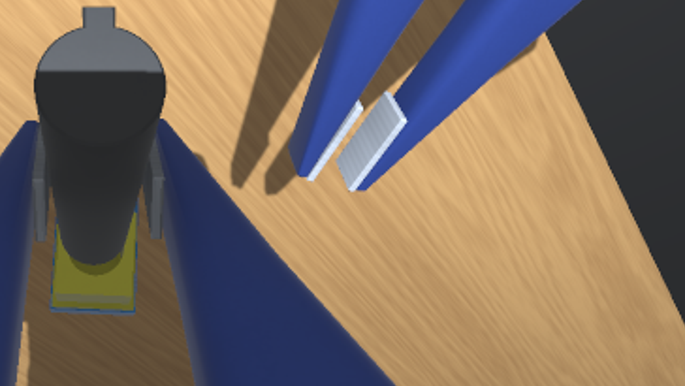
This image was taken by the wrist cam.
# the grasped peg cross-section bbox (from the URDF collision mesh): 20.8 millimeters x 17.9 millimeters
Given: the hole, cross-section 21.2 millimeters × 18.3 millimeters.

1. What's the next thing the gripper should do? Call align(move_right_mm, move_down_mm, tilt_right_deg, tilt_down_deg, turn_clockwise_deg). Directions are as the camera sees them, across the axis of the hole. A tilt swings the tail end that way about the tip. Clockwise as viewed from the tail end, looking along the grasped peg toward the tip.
align(1.1, -3.6, 0, 0, 4)
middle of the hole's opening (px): (95, 246)
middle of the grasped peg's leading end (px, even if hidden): (93, 231)
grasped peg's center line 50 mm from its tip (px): (95, 182)
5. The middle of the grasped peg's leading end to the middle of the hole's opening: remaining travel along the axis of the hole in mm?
Hard to tell when looking along the axis: roughly 33 to 58 mm. A side view would settle it.
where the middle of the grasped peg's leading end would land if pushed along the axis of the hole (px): (92, 258)
